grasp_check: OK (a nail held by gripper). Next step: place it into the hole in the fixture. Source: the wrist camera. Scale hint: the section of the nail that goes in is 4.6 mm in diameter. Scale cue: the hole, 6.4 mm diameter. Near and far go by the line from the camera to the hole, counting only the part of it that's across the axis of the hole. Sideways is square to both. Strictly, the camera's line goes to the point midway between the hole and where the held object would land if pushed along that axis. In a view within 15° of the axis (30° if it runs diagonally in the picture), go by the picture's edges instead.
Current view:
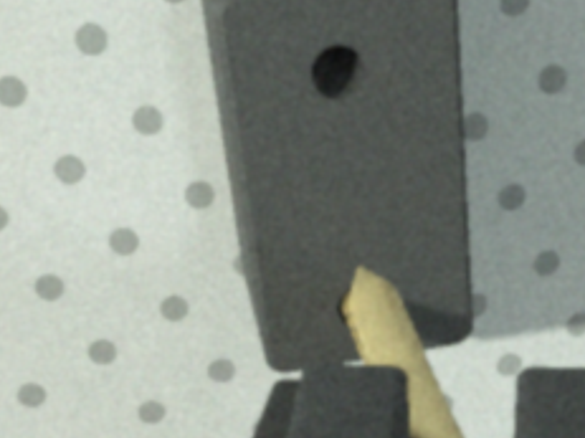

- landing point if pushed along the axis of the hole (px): [303, 134]
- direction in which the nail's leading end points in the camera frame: [-0.20, -0.54, 0.82]
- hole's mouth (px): [338, 72]
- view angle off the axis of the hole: 19°

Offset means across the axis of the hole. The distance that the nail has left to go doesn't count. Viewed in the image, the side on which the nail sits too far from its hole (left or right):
Left

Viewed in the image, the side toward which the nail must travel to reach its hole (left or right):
Right
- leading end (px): [360, 270]
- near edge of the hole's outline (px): [326, 47]
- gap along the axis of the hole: 37.8 mm
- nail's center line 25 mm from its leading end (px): [415, 403]

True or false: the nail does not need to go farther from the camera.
True

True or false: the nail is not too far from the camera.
False
